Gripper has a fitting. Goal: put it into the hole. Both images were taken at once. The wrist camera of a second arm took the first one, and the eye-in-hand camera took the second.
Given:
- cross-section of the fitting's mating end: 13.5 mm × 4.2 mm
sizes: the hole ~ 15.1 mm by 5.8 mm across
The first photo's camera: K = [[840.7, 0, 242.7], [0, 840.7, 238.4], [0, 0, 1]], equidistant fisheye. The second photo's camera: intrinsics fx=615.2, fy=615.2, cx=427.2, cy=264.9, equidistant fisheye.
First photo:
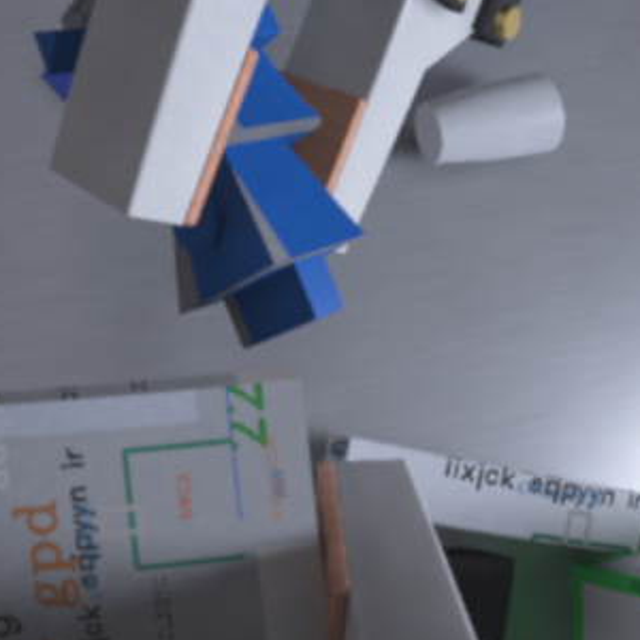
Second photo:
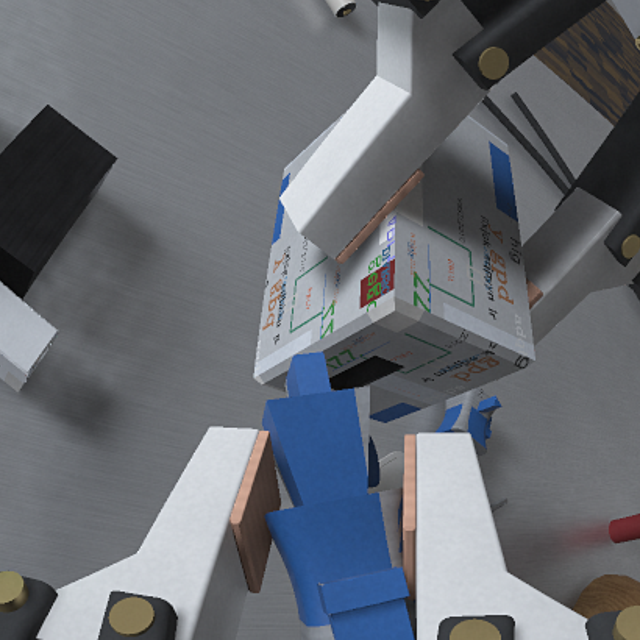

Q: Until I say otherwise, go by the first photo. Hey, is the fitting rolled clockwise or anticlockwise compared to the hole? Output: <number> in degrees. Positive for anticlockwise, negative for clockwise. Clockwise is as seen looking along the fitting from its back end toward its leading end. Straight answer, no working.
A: 28

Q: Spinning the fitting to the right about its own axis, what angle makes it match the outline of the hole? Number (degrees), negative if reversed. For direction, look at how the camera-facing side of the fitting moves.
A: -28

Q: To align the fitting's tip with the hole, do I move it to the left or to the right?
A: left

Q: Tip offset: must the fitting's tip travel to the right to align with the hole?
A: no

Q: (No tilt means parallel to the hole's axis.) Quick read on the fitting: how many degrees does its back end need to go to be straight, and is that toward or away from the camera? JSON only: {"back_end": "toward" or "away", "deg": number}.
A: {"back_end": "away", "deg": 3}

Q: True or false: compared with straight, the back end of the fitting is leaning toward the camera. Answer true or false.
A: true

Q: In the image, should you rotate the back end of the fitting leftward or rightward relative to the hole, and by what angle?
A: Rightward, 16°

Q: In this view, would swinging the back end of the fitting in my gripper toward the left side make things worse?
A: Yes

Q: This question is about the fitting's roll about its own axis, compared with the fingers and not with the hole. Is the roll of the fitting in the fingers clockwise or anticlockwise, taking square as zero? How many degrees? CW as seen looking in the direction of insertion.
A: clockwise, 16°
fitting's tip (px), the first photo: (292, 330)
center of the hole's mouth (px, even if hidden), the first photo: (161, 388)
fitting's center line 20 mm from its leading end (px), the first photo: (223, 162)
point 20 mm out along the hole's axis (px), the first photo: (146, 215)
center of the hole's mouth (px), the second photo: (359, 376)
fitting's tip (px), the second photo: (302, 367)
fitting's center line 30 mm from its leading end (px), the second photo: (346, 576)
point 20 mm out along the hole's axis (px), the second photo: (356, 494)
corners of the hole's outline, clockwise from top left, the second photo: (319, 384), (375, 356), (403, 367), (346, 393)
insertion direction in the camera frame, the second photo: [-0.02, -0.83, 0.56]
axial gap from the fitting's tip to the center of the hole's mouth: 4.8 mm
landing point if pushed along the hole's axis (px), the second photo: (305, 338)
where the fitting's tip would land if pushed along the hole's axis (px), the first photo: (297, 373)
